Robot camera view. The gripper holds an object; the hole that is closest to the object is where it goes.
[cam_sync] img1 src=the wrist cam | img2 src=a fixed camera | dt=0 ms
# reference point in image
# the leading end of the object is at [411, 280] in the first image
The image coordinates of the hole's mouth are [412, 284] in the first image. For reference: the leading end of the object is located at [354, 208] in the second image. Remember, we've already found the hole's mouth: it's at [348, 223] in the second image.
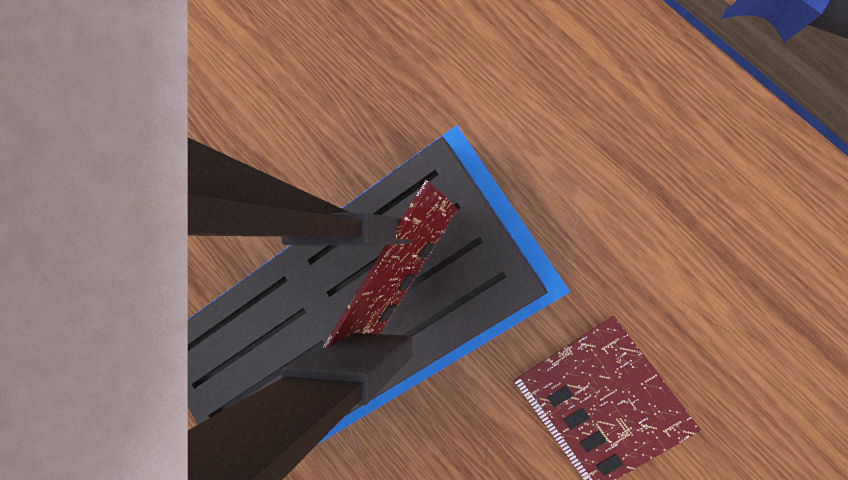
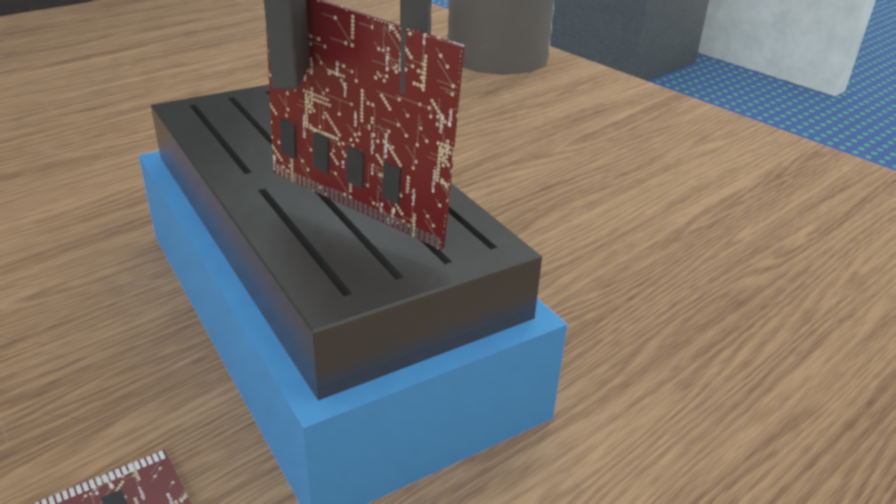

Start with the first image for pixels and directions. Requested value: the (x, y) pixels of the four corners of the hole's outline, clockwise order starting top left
[346, 324], [479, 236], [483, 242], [349, 329]
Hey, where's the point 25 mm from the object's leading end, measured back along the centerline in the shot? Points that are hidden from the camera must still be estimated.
[396, 283]
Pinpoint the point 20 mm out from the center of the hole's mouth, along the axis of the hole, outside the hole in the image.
[399, 289]
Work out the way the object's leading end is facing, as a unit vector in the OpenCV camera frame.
[0.20, 0.05, 0.98]
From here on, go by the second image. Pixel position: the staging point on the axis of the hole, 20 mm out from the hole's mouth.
[346, 169]
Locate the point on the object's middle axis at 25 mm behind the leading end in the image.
[355, 139]
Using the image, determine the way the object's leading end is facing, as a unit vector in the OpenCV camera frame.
[-0.08, 0.81, 0.58]
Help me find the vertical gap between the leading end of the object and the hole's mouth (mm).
7 mm
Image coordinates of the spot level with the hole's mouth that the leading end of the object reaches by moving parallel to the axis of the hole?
[355, 226]
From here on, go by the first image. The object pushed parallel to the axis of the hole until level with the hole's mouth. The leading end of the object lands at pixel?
[415, 279]
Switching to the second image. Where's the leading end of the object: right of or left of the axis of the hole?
right
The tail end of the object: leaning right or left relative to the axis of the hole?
right
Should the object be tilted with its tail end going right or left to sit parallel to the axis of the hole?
left
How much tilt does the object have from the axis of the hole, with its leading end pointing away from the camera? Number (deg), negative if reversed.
+2
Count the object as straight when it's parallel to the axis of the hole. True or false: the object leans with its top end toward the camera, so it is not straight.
True
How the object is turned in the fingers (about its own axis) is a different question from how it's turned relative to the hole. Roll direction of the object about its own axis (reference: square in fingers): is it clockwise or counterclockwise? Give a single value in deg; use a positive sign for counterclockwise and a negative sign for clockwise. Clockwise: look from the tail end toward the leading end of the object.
-32
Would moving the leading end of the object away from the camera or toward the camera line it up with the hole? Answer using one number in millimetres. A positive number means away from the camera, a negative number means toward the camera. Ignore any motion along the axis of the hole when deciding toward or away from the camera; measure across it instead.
+2
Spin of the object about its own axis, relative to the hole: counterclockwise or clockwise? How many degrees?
counterclockwise, 25°
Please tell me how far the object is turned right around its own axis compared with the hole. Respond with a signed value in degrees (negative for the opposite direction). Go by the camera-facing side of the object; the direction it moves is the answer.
+25
